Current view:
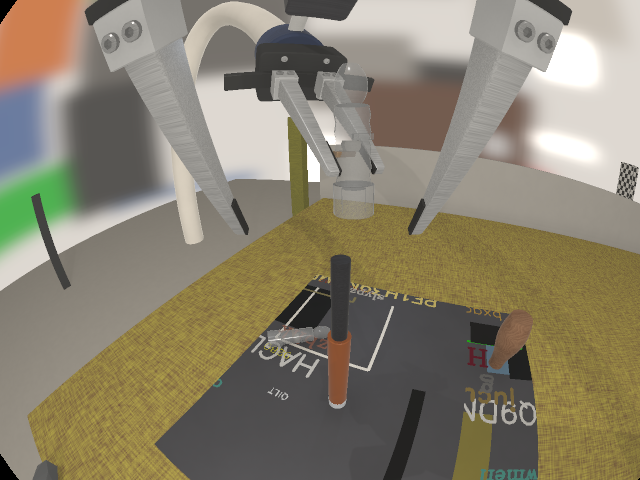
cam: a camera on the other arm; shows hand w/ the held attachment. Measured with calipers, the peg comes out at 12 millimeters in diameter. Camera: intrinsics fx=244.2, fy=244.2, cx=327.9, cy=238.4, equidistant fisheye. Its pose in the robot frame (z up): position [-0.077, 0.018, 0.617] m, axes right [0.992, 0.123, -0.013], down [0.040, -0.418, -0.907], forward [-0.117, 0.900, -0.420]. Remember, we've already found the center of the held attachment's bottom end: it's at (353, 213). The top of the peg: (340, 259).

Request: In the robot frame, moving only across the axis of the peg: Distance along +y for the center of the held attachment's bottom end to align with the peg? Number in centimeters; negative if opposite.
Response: -0.07
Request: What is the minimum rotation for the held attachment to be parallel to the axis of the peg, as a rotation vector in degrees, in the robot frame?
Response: [2, 2, 0]
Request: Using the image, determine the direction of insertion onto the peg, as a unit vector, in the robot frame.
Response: [0.00, 0.00, -1.00]
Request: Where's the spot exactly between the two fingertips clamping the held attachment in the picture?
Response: (358, 172)
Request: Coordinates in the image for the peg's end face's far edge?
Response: (341, 254)
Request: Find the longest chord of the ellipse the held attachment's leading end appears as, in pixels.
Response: 40
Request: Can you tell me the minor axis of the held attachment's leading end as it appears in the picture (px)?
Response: 12
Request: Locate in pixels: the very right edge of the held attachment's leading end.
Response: (373, 213)
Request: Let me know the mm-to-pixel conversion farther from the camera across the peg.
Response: 0.9
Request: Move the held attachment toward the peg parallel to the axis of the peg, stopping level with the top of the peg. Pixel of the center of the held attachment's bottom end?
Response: (352, 259)
